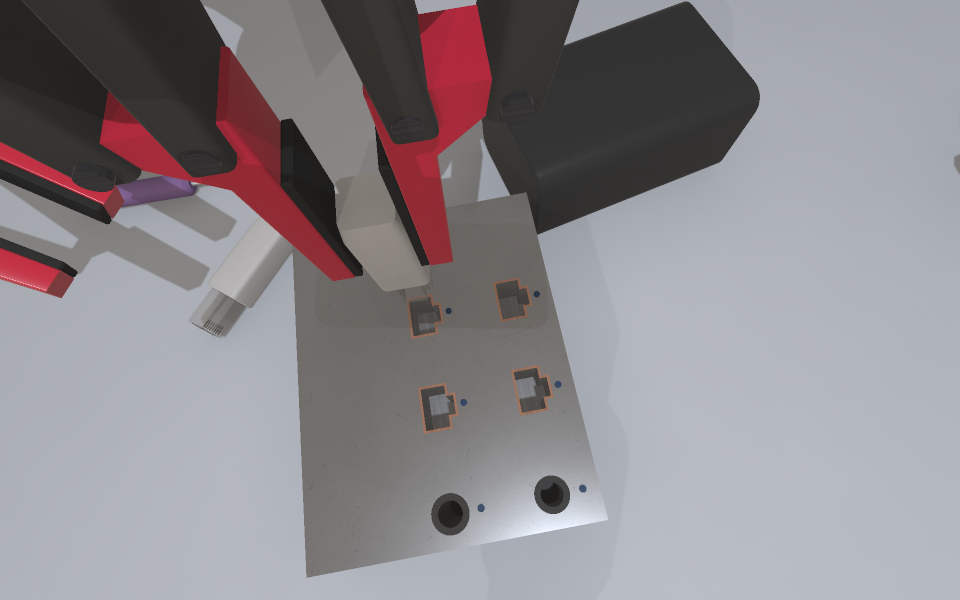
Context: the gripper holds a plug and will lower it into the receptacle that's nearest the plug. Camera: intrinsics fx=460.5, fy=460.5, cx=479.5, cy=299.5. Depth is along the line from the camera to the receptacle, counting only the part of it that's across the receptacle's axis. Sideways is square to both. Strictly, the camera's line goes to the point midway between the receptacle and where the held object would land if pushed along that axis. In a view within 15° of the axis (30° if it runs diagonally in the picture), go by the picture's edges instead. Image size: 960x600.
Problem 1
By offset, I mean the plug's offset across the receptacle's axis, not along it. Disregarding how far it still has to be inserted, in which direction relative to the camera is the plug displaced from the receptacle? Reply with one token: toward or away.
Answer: away
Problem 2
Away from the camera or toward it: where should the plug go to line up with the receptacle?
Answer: Toward it
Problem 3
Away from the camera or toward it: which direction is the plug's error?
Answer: Away from the camera.
